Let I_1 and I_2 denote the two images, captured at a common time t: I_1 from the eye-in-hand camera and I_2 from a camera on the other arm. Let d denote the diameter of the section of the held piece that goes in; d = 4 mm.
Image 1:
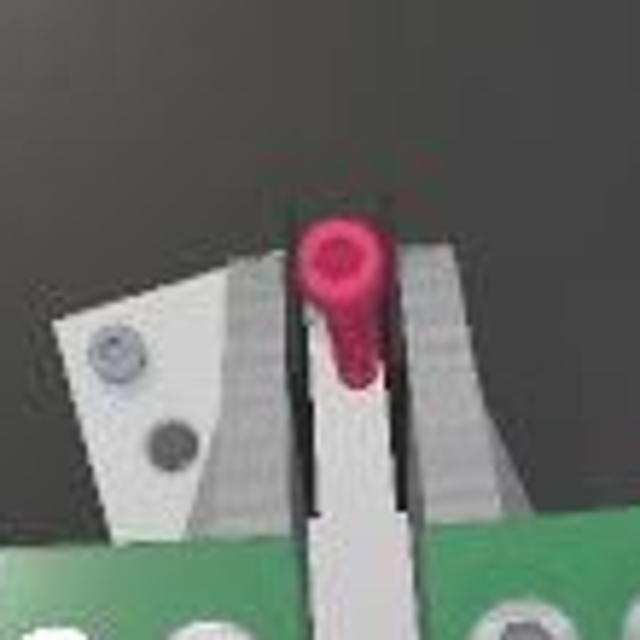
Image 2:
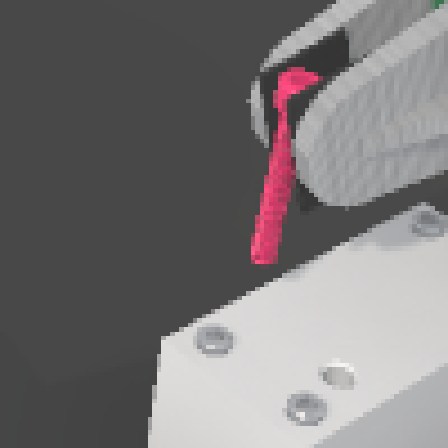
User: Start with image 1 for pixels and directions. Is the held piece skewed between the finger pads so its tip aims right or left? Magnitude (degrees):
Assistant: Right, 2 deg
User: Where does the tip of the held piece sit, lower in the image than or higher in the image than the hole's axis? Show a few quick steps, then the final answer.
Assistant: Tip at (357, 369), hole at (172, 446)
Gap along the axis ≈ 9.8 mm
Pushed straight in, it lands at (358, 394)
Its miss has a component of 52.6 px up in the image
Scale that way ≈ 10.0 px/mm
Offset = 52.6 / 10.0 = 5.3 mm
Answer: Higher
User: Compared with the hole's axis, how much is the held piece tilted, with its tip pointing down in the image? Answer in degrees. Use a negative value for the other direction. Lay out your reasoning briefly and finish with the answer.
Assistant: Tip at (357, 369)
30 mm back along its center line: (339, 263)
If it were straight, that would be at (353, 261)
The difference has a component of 1.7 px down in the image
At about 13.63 px/mm, that's 1.7 / 13.63 = 0.1 mm
Its top leans asin(0.1 / 30) = 0° that way
Answer: 0
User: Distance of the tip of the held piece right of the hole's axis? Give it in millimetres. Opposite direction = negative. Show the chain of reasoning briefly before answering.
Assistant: Tip at (357, 369), hole at (172, 446)
Gap along the axis ≈ 9.8 mm
Pushed straight in, it lands at (358, 394)
Its miss has a component of 185.9 px right
Scale that way ≈ 10.23 px/mm
Offset = 185.9 / 10.23 = 18.2 mm
Answer: 18.2
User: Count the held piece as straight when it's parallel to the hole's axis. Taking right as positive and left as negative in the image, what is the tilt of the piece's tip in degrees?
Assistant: 2°
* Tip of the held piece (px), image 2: (262, 258)
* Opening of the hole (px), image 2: (339, 374)
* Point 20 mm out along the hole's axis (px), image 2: (365, 267)
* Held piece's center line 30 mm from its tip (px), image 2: (300, 86)
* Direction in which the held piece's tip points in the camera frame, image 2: [-0.12, 0.66, 0.74]
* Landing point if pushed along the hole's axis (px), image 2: (252, 308)
